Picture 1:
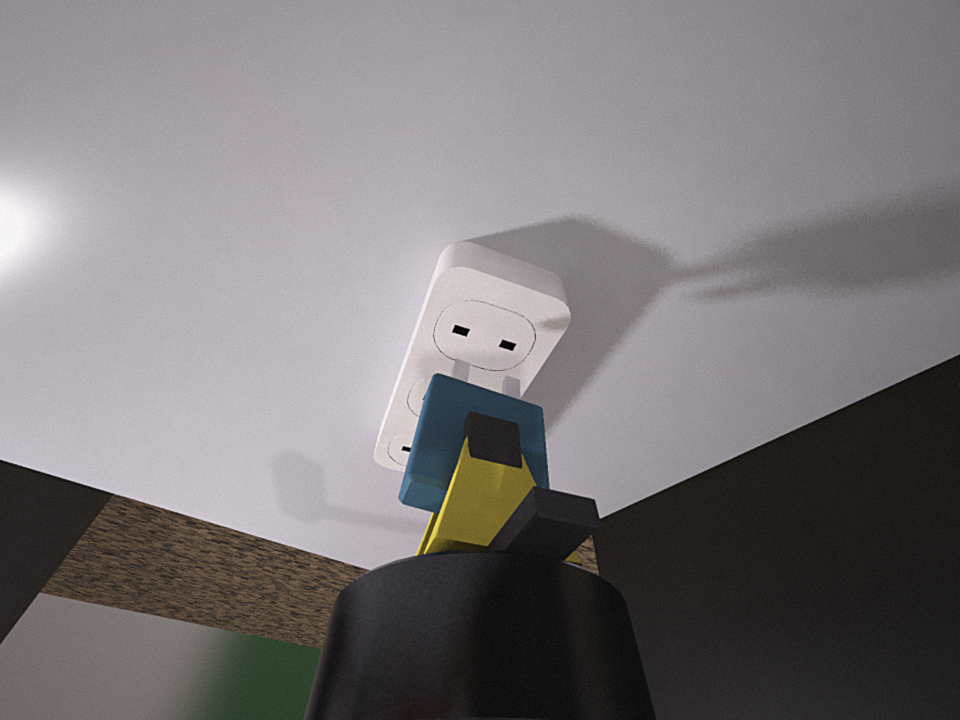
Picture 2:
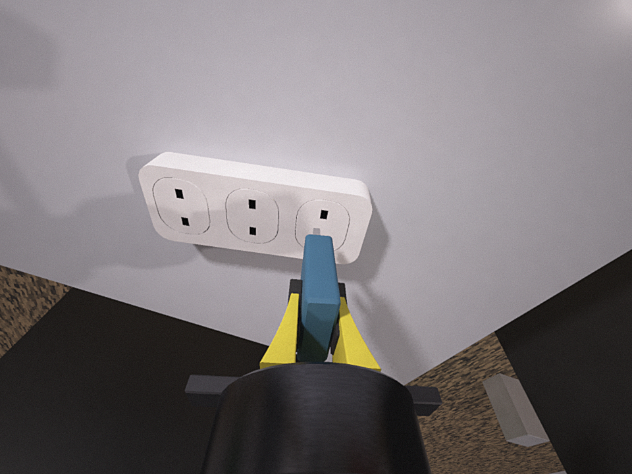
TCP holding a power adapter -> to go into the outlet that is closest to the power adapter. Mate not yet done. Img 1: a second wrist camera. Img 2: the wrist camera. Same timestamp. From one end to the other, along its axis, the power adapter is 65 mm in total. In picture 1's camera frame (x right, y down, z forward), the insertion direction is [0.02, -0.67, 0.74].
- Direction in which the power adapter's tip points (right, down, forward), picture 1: [0.07, -0.59, 0.80]
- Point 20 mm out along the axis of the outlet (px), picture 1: (483, 369)
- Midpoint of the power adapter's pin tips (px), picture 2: (314, 246)
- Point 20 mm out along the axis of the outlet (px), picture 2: (320, 247)
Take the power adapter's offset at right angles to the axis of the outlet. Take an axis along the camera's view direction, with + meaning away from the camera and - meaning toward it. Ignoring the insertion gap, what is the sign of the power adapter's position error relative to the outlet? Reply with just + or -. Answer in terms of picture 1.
+
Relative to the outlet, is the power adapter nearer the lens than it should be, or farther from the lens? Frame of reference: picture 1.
Farther
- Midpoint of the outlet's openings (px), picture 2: (321, 228)
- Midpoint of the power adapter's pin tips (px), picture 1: (486, 371)
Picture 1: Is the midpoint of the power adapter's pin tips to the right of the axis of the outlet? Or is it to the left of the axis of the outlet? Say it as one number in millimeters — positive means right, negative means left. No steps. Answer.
1
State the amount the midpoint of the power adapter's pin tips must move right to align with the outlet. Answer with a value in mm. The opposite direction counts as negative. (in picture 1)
-1
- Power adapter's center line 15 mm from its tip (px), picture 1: (484, 395)
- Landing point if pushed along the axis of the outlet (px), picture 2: (315, 230)
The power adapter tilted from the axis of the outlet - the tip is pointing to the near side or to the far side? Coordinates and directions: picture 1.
Far side
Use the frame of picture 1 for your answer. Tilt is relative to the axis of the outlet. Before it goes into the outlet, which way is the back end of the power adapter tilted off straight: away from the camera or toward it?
The back end is tilted 5.9° toward the camera.
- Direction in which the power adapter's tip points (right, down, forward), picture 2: [-0.03, -0.57, 0.82]
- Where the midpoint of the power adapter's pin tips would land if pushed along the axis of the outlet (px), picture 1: (487, 345)
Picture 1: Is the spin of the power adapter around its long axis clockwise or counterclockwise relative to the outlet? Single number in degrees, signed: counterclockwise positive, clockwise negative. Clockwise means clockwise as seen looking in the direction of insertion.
0.8
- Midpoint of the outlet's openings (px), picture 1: (484, 338)
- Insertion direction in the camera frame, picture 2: [0.06, -0.62, 0.78]
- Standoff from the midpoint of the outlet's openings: 17 mm
